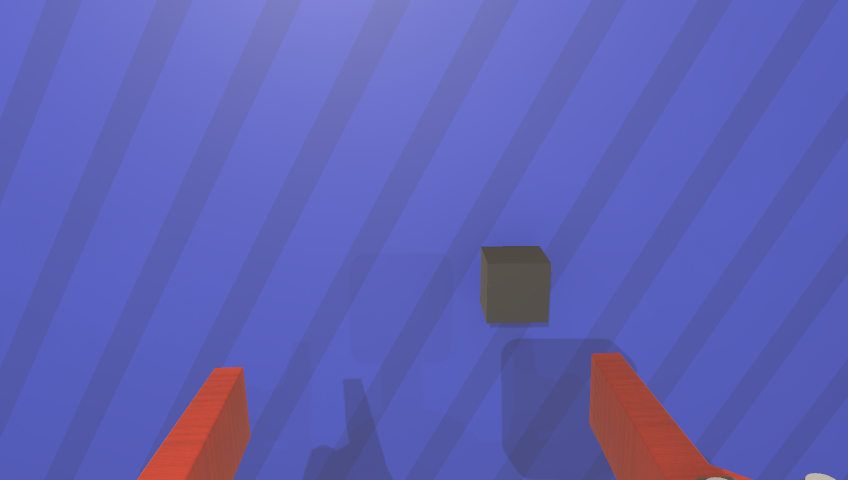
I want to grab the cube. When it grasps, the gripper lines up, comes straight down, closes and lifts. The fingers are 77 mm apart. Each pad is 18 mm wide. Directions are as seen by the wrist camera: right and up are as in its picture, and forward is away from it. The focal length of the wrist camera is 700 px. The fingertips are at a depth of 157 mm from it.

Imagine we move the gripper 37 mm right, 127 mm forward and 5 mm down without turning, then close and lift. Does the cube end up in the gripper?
No.
